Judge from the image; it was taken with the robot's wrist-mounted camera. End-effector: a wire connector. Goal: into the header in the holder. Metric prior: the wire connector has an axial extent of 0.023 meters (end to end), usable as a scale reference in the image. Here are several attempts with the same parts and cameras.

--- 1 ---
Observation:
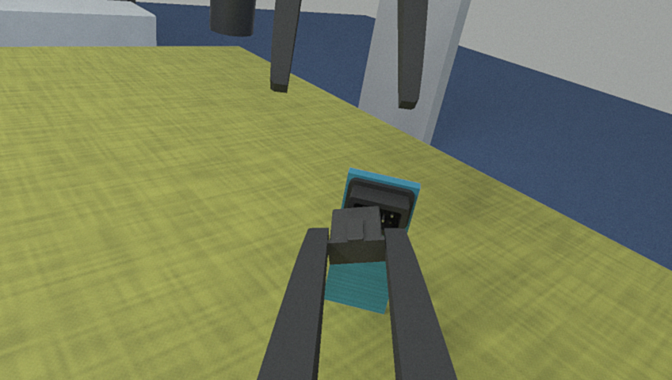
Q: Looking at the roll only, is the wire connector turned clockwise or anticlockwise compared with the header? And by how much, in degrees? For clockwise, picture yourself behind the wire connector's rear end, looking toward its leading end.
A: anticlockwise, 15°

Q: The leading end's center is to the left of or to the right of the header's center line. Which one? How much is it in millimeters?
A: left, 7.3 mm

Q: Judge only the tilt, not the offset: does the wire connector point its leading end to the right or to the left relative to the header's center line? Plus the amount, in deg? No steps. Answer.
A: left, 8°

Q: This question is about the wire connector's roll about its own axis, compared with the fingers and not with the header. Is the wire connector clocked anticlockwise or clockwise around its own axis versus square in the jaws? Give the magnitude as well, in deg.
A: anticlockwise, 5°
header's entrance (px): (375, 218)
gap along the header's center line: 1.4 mm

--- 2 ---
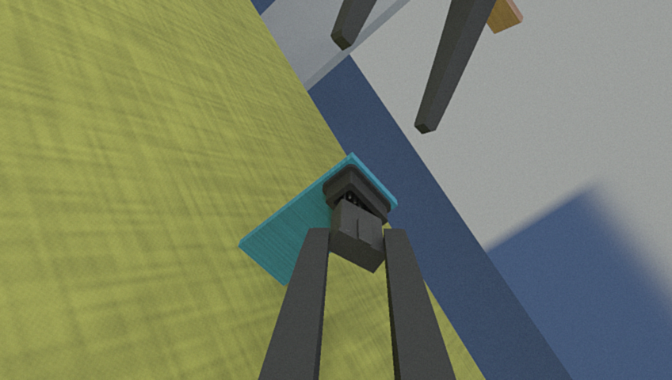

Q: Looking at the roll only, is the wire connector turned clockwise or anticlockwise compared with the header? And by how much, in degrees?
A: anticlockwise, 18°

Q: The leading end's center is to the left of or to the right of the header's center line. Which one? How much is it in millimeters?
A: left, 0.2 mm

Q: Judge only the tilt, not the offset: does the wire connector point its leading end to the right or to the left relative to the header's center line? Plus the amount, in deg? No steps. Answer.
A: 0°

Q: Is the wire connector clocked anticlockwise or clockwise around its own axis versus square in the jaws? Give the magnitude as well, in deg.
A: clockwise, 32°
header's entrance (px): (356, 211)
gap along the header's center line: 4.3 mm

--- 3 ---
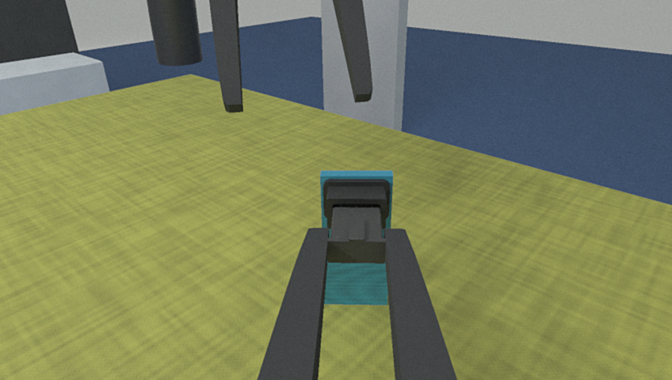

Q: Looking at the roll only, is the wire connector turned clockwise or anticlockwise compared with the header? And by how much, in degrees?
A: 0°

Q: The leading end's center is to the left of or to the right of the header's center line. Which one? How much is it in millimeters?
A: 0.0 mm

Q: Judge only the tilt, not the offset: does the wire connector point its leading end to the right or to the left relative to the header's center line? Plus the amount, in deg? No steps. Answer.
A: 0°

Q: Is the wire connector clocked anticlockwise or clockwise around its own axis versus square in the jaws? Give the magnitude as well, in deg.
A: 0°
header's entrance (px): (356, 214)
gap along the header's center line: 1.9 mm

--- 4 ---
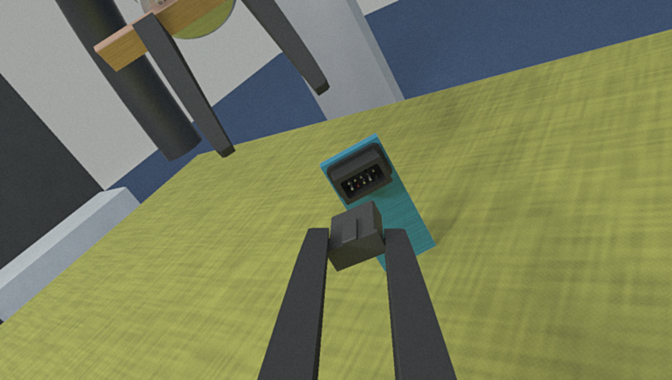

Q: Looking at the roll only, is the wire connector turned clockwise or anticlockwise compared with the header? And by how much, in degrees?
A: clockwise, 1°

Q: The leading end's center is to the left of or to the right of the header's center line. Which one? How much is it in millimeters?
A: left, 7.1 mm

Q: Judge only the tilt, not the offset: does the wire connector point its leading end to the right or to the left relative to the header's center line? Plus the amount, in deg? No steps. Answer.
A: right, 8°

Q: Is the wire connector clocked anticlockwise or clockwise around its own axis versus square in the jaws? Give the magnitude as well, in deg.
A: anticlockwise, 27°
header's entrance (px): (363, 181)
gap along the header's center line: 25.7 mm

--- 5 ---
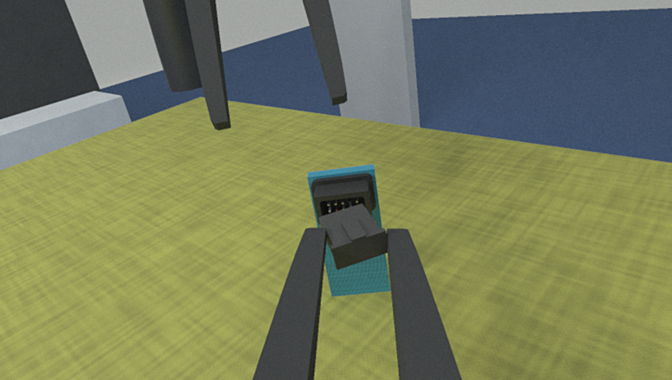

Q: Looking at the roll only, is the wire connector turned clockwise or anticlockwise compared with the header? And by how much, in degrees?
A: anticlockwise, 3°

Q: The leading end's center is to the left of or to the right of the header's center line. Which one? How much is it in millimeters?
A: right, 0.1 mm

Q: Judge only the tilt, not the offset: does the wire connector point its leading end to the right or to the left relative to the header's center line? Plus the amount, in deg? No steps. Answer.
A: left, 17°

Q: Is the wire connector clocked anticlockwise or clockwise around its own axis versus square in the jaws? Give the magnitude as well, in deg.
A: anticlockwise, 11°
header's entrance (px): (343, 208)
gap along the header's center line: 15.0 mm
